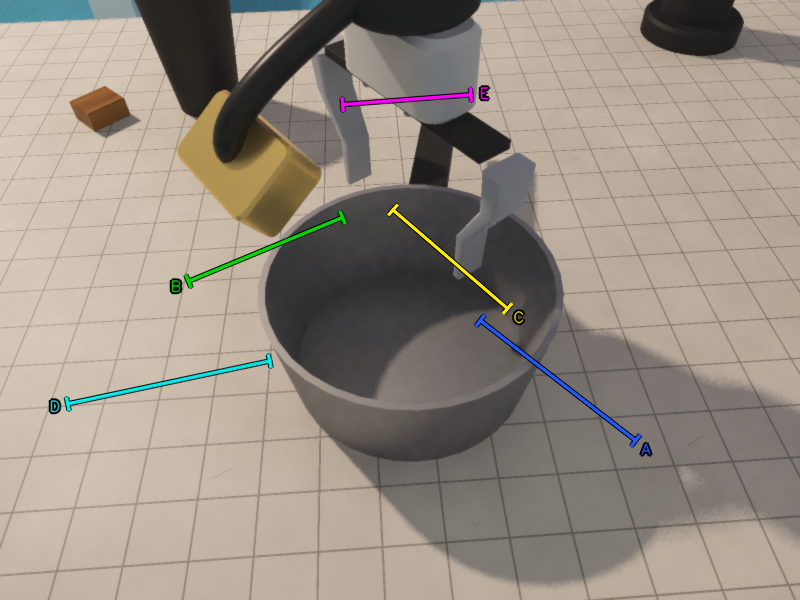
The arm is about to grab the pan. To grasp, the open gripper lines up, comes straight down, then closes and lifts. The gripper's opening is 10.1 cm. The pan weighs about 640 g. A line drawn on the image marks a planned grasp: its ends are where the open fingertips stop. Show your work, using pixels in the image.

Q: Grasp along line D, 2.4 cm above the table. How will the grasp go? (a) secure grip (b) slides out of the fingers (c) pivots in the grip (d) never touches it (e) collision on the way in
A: Open fingertips: [67, 403] and [269, 361]
Way in: a finger hits the pan at [266, 324].
Answer: e
